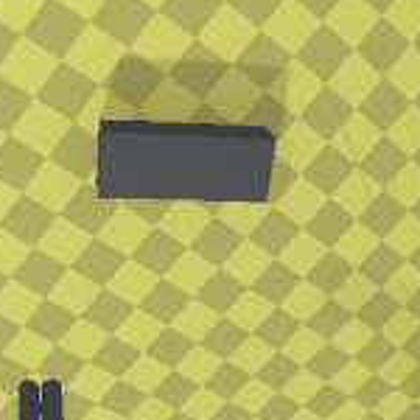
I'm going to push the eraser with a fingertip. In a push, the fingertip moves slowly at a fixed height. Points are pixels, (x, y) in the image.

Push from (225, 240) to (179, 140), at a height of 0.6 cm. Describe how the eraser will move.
It slides, and turns counterclockwise by about 40° (seen from above).
